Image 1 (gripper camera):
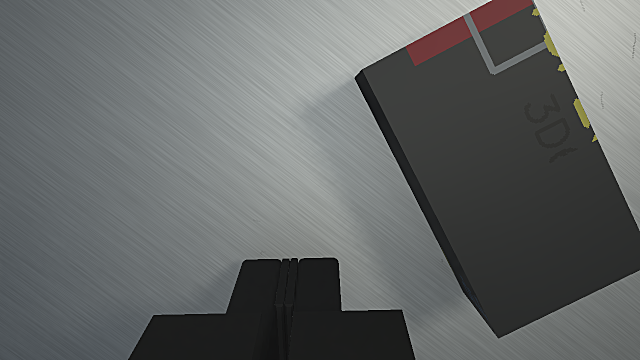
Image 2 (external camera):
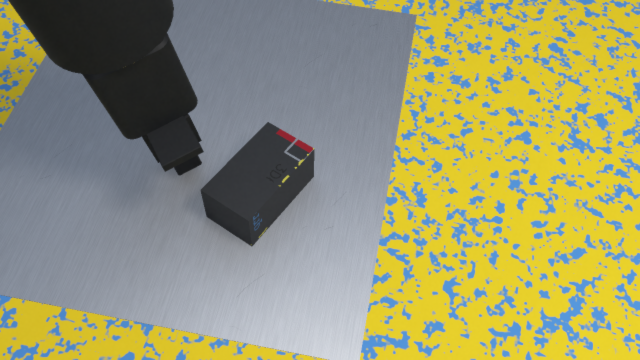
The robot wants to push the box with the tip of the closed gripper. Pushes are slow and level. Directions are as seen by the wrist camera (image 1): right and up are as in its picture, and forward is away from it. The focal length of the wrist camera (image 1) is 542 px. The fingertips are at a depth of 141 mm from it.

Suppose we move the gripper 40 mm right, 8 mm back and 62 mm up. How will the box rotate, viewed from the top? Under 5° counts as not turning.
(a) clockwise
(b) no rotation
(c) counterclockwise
a

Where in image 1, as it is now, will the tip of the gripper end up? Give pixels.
(452, 40)

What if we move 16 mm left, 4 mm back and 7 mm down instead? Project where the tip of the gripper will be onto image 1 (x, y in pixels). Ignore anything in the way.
(226, 318)

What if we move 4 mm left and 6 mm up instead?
(274, 265)

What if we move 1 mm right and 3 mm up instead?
(297, 277)
